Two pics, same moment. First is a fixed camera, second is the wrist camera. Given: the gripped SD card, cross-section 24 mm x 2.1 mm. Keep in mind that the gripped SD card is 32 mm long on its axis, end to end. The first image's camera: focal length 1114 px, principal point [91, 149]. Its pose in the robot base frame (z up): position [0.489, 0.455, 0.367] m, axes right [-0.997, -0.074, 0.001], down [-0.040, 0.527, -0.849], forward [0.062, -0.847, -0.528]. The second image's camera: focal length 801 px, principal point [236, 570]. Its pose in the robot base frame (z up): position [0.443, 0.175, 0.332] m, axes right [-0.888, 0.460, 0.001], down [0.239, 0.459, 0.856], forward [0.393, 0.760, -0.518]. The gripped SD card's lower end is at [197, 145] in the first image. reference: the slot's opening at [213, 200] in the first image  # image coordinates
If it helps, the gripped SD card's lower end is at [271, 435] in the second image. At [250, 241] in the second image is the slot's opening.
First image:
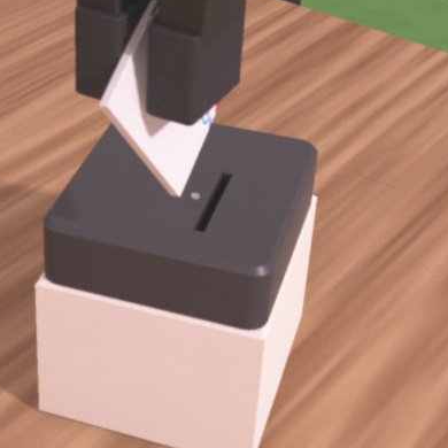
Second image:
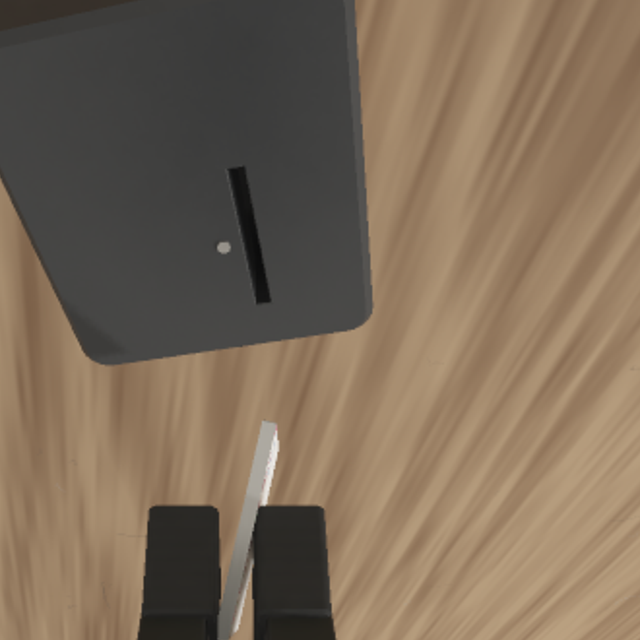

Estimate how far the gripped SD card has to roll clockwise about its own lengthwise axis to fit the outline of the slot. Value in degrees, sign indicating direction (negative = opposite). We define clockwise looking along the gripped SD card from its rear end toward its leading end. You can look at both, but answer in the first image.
-11
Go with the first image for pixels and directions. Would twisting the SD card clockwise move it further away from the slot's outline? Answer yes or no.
Yes
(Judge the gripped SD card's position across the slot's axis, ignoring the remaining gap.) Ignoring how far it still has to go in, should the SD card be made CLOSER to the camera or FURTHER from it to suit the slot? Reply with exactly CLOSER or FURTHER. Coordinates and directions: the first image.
FURTHER
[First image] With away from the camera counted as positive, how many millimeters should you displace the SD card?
17 mm
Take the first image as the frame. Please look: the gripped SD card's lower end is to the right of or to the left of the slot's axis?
left
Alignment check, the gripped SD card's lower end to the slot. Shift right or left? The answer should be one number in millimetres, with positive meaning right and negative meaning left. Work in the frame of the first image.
4
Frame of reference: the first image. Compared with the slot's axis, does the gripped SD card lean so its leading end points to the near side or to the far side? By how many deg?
far side, 24°
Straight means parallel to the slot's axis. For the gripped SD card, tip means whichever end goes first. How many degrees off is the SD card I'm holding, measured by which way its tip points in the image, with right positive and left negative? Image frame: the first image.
25°
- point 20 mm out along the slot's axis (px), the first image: [218, 124]
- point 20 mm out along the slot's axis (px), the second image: [252, 332]
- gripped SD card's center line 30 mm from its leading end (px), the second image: [229, 621]
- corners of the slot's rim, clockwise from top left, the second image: [227, 169], [244, 166], [270, 302], [256, 304]
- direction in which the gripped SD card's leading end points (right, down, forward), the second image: [0.22, -0.98, -0.01]
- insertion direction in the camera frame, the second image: [0.00, -0.86, 0.52]
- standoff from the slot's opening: 24 mm
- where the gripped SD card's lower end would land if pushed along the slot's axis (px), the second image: [268, 326]
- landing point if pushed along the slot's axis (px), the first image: [191, 243]
